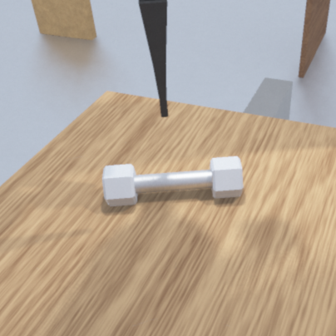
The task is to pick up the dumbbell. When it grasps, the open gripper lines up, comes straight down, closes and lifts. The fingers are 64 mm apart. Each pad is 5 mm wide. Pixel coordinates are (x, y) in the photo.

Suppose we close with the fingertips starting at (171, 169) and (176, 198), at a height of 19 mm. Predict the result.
It's held firmly, and lifts cleanly.
